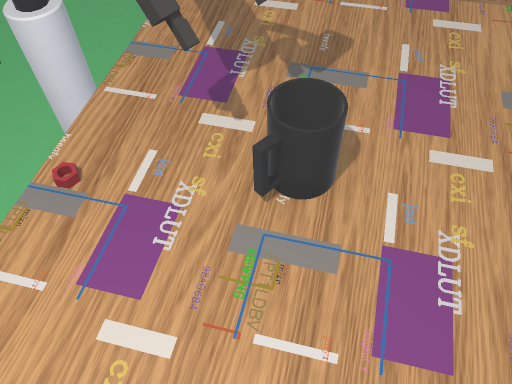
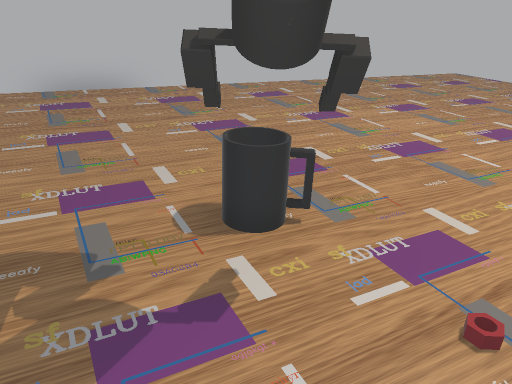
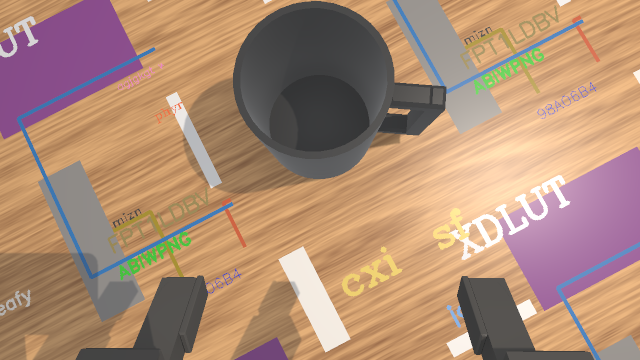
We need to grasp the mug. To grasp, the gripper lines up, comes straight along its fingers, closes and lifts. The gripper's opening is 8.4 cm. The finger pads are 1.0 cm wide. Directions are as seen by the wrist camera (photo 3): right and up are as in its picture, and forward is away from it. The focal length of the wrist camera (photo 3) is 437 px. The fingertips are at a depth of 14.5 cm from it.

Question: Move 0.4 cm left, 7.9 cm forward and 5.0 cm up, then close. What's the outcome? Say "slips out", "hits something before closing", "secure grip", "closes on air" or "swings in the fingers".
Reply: slips out
